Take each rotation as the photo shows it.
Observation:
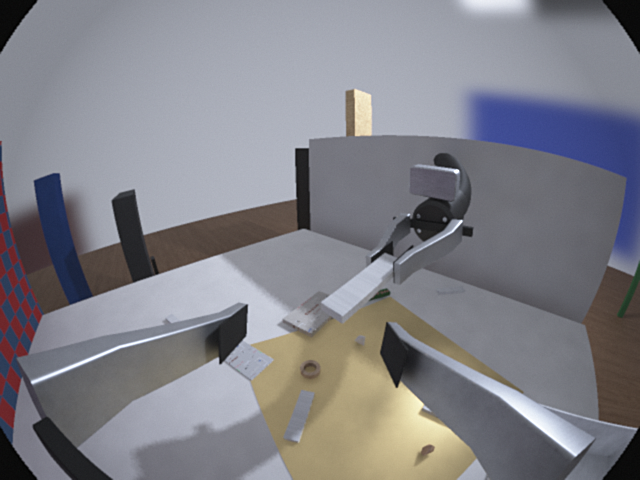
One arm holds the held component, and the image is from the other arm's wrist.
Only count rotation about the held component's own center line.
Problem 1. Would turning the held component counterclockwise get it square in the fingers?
Yes

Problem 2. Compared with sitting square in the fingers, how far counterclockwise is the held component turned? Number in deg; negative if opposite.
-10
